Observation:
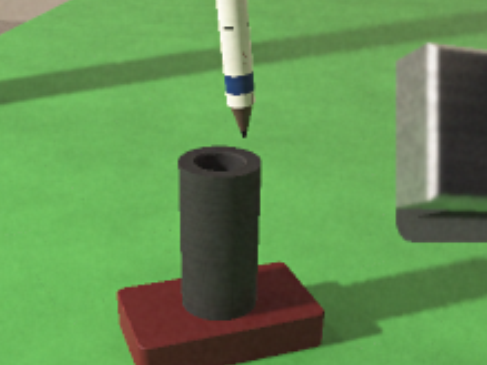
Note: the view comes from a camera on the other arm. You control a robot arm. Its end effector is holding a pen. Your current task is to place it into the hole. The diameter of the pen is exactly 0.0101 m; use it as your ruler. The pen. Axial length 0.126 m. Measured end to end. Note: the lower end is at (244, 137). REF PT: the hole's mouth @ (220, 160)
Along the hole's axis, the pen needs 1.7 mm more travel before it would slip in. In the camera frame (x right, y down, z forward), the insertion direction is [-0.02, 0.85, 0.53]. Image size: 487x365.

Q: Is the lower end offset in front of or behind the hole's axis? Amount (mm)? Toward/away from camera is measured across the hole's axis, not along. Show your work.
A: Lower end at (244, 137), hole at (220, 160)
Gap along the axis ≈ 1.7 mm
Pushed straight in, it lands at (244, 142)
Its miss has a component of 18.9 px away from the viewer
Scale that way ≈ 1.03 px/mm
Offset = 18.9 / 1.03 = 18.3 mm
Answer: 18.3 mm behind
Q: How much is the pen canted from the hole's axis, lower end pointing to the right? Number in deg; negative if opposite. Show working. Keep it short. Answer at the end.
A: Lower end at (244, 137)
30 mm back along its center line: (236, 54)
If it were straight, that would be at (246, 53)
The difference has a component of 9.8 px to the left
At about 2.94 px/mm, that's 9.8 / 2.94 = 3.3 mm
Its tail end leans asin(3.3 / 30) = 6° that way, so its lower end points to the right
Answer: +6
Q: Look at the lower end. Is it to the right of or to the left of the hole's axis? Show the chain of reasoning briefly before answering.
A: Lower end at (244, 137), hole at (220, 160)
Gap along the axis ≈ 1.7 mm
Pushed straight in, it lands at (244, 142)
Its miss has a component of 24.1 px to the right
Scale that way ≈ 2.83 px/mm
Offset = 24.1 / 2.83 = 8.5 mm
Answer: Right
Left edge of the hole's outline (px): (195, 160)
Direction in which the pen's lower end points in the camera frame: [0.10, 0.83, 0.55]
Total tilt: 7°
